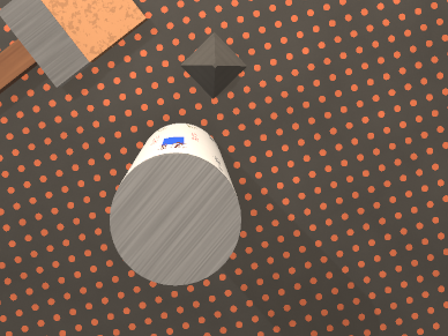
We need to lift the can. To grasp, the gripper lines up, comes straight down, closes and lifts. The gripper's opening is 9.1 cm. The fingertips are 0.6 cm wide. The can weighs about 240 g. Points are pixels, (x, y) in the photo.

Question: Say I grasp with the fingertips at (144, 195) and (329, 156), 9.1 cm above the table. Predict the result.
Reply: A finger hits the can on the way in.
